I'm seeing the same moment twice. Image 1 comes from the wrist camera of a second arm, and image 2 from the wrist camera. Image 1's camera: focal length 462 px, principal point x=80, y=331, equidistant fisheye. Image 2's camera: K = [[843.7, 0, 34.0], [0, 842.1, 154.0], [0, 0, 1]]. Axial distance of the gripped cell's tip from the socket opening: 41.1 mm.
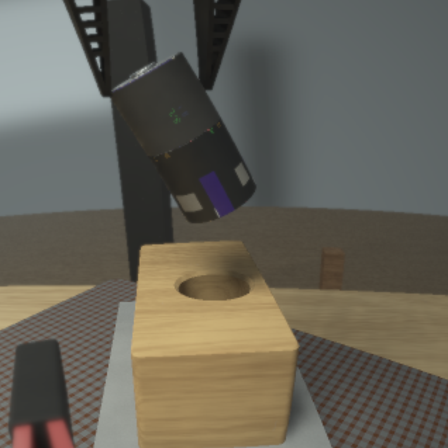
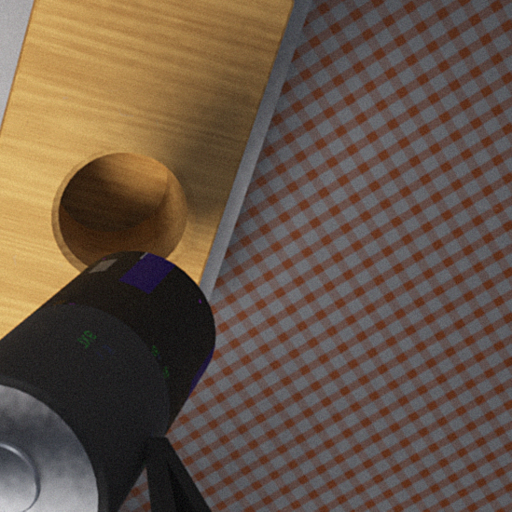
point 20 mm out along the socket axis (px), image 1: x=213, y=242
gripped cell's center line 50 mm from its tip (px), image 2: x=39, y=438
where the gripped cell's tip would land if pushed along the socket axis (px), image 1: x=222, y=292
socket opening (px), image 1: x=214, y=283
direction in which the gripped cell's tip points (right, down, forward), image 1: [0.55, 0.72, 0.42]
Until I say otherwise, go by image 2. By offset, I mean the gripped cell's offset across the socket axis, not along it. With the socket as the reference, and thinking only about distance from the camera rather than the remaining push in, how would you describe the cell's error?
Further from the camera than the target
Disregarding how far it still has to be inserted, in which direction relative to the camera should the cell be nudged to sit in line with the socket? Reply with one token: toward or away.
toward
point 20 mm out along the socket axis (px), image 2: x=132, y=243
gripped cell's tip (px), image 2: x=140, y=323
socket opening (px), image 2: x=123, y=217
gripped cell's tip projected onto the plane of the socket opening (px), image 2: x=121, y=255
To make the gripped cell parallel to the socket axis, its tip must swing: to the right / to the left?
left
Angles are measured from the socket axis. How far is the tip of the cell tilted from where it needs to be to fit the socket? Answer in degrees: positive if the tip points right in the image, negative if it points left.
+25°
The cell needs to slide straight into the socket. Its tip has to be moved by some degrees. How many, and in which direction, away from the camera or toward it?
9 degrees, toward the camera.
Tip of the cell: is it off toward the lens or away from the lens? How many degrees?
Away from the lens, 9°
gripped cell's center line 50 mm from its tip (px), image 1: x=159, y=95
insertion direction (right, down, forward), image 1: [0.13, 0.88, 0.46]
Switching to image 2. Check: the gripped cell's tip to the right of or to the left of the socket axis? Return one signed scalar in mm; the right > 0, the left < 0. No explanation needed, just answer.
-3
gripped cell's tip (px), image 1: x=220, y=201
